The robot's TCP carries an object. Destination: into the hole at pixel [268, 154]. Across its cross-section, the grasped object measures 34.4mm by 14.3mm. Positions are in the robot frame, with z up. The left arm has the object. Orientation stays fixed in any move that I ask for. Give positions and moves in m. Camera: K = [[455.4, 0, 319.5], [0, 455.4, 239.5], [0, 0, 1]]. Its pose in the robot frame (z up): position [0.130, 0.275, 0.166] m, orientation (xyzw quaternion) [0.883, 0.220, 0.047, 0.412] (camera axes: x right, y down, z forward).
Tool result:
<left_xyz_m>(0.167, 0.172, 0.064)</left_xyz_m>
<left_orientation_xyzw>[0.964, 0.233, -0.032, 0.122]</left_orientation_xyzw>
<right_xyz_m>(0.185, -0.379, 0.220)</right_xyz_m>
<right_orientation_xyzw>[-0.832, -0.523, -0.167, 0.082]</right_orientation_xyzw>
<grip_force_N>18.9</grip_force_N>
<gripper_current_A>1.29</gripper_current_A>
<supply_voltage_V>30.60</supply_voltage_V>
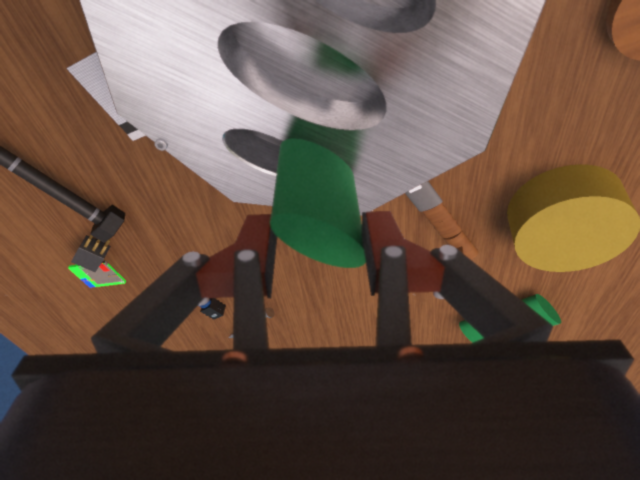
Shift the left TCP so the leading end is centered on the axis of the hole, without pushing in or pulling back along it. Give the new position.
(0.148, 0.164, 0.064)
